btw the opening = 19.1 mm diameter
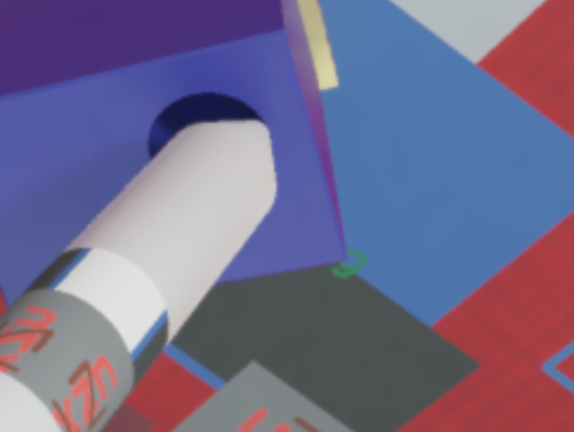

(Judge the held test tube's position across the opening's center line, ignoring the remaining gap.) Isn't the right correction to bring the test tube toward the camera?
No
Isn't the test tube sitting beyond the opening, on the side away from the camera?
No
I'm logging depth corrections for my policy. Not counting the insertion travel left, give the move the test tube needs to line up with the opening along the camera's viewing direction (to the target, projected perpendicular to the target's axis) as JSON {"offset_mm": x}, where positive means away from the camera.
{"offset_mm": 3}
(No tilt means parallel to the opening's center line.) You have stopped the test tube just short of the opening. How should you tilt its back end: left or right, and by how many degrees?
Right, 21°
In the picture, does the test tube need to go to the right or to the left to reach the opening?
It needs to go to the left.
